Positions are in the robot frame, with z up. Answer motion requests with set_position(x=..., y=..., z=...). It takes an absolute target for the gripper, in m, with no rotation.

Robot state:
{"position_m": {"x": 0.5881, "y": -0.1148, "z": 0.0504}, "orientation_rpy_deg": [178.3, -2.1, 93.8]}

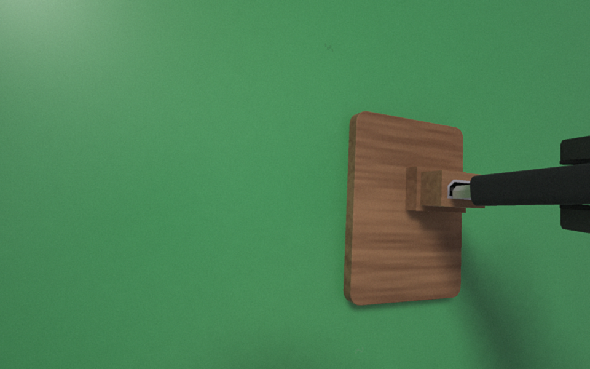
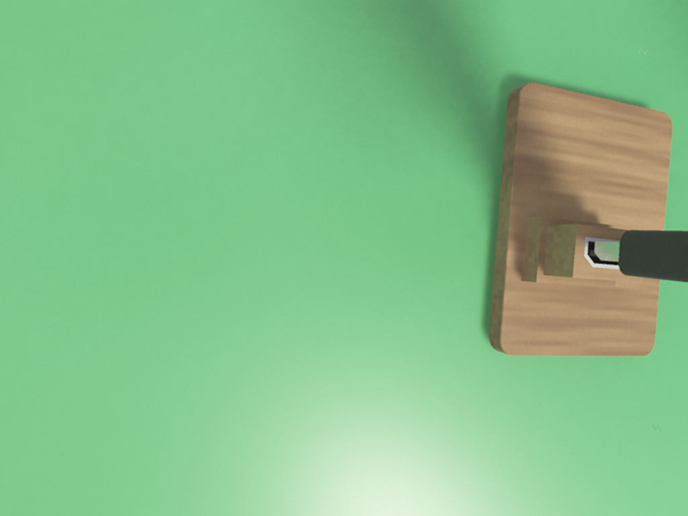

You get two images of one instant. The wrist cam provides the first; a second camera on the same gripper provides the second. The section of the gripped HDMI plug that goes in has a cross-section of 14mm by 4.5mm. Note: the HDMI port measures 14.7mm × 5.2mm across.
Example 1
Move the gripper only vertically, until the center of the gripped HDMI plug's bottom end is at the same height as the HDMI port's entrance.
set_position(x=0.5881, y=-0.1148, z=0.0493)
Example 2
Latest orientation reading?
[178.3, -2.1, 93.8]
